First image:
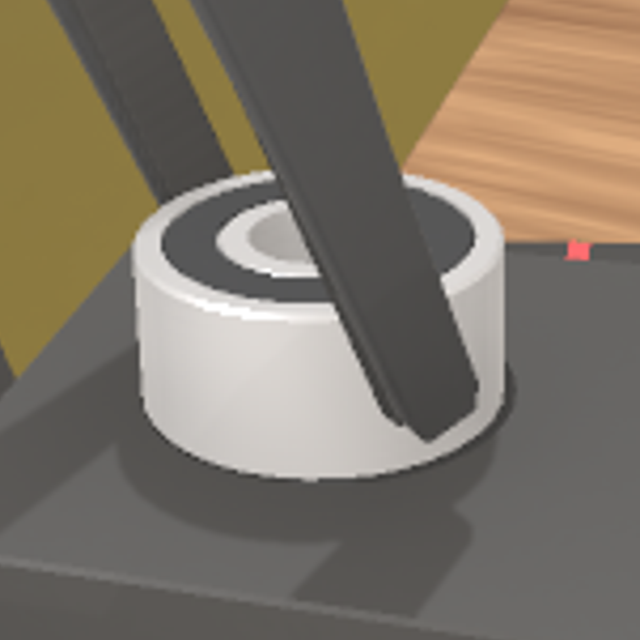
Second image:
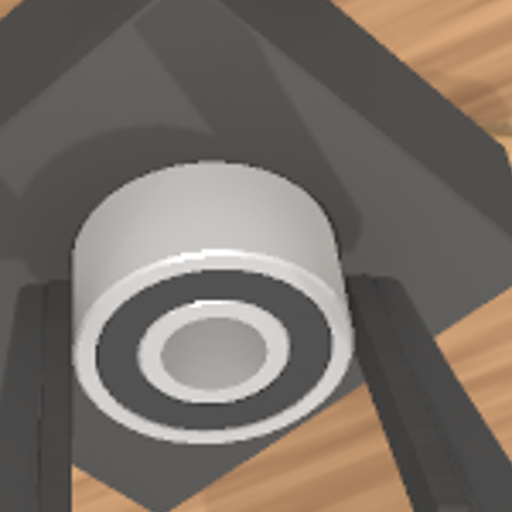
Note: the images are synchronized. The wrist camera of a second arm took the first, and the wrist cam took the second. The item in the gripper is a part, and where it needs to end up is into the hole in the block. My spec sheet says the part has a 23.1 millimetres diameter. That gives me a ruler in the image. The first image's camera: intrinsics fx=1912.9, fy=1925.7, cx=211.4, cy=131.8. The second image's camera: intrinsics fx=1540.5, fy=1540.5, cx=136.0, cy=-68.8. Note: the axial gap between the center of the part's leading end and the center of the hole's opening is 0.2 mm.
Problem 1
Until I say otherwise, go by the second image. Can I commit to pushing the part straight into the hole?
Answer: Yes. It's lined up and straight, so guide it straight in.

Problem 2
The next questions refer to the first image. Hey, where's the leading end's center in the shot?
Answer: (322, 384)

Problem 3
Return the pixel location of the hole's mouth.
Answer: (327, 385)

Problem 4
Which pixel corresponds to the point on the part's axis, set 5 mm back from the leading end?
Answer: (319, 314)

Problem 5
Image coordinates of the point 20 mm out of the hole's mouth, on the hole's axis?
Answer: (319, 91)

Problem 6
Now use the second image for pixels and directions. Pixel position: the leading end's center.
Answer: (204, 261)

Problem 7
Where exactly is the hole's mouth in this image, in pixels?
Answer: (205, 263)

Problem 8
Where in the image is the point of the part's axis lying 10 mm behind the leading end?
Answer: (213, 349)

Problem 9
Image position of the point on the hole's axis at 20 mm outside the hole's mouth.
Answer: (223, 452)

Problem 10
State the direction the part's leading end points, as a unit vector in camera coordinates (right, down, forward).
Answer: [-0.04, -0.55, 0.83]

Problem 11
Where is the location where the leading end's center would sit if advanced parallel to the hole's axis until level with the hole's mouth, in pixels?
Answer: (203, 259)

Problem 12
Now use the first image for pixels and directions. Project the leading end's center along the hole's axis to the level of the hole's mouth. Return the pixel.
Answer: (322, 387)
